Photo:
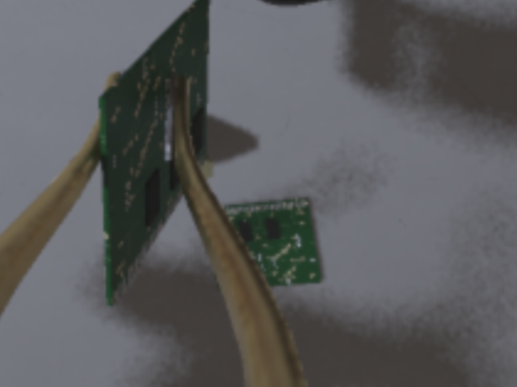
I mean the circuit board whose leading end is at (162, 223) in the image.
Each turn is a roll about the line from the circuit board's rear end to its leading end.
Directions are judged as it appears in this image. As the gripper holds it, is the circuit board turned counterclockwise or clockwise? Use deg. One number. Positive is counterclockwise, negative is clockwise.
-25
